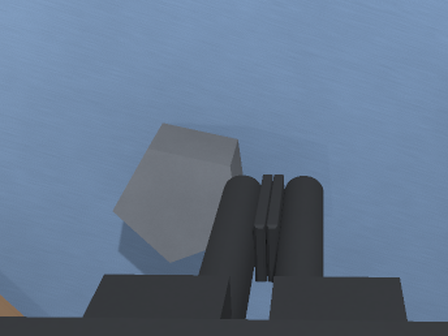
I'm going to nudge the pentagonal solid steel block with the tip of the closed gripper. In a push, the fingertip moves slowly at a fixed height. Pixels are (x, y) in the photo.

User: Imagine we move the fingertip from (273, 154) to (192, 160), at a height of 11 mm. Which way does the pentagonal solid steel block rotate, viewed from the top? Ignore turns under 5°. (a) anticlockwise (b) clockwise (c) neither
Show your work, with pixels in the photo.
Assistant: In the photo, it goes mostly left.
The center of mass is at (186, 190). Projected to the push's height, it's at (188, 186).
The push's line passes above the center of mass.
Pushing left, above the center of mass, turns it counterclockwise.
Answer: a
